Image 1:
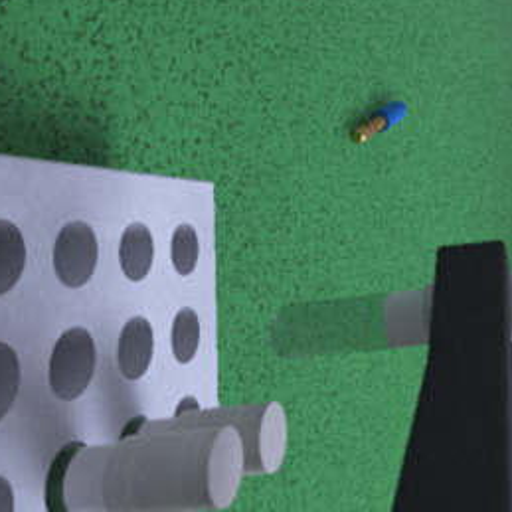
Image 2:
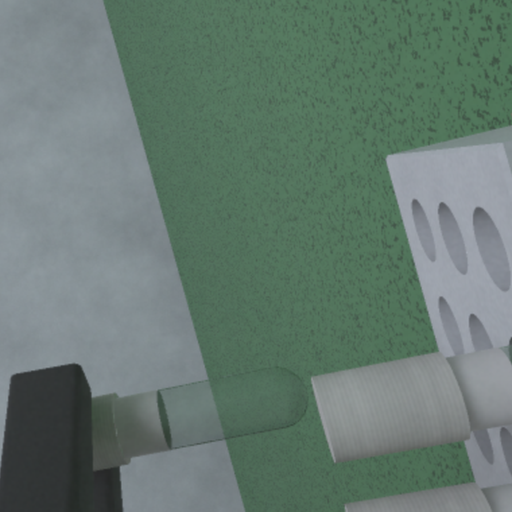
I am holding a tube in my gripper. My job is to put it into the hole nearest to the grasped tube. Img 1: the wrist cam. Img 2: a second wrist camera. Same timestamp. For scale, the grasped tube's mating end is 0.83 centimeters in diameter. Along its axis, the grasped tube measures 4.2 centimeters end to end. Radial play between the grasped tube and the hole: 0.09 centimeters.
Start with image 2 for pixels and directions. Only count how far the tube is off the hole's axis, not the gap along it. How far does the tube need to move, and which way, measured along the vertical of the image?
0.7 mm toward the top
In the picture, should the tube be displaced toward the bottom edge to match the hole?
No
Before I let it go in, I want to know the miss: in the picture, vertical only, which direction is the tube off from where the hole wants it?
Down
